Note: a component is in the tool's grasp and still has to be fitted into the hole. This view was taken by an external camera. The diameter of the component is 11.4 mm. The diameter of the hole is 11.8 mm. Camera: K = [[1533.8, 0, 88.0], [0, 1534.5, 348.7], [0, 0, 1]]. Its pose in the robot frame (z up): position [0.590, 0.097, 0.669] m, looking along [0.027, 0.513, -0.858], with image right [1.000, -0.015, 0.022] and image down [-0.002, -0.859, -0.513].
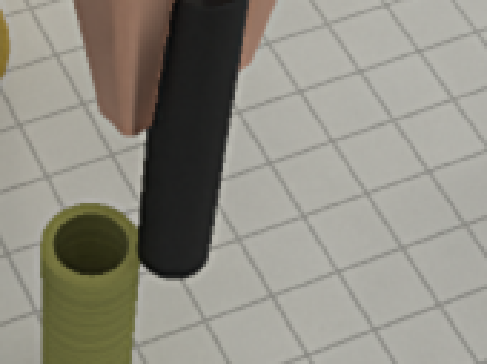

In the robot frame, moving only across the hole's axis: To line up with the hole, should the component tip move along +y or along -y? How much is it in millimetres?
+y, 1.5 mm

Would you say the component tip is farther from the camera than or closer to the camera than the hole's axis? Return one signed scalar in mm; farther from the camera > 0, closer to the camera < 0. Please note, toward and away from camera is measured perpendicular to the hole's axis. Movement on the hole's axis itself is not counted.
-0.3

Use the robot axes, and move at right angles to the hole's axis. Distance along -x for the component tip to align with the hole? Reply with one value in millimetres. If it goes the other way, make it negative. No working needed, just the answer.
+12.6

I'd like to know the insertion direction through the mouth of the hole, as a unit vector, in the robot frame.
[0.00, 0.00, -1.00]

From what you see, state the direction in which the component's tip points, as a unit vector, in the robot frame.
[0.00, 0.00, -1.00]

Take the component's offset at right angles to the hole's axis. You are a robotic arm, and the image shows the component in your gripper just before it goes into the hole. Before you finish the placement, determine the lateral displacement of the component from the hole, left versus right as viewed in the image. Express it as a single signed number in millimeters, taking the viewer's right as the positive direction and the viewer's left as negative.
+12.7 mm

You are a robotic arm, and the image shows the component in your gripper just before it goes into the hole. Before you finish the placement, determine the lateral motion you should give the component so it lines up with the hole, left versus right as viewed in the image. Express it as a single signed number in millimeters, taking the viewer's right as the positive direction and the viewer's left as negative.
-12.7 mm

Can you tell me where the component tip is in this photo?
[173, 249]

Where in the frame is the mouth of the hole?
[91, 244]

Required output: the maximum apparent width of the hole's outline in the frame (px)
76 px

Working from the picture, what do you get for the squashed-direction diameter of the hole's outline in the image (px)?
62 px

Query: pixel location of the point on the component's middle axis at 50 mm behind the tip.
[200, 24]

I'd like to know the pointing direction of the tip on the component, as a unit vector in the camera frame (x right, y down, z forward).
[-0.02, 0.51, 0.86]

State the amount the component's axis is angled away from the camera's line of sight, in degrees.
35°

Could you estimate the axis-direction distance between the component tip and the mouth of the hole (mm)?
0.9 mm

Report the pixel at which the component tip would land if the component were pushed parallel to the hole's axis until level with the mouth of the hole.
[172, 252]
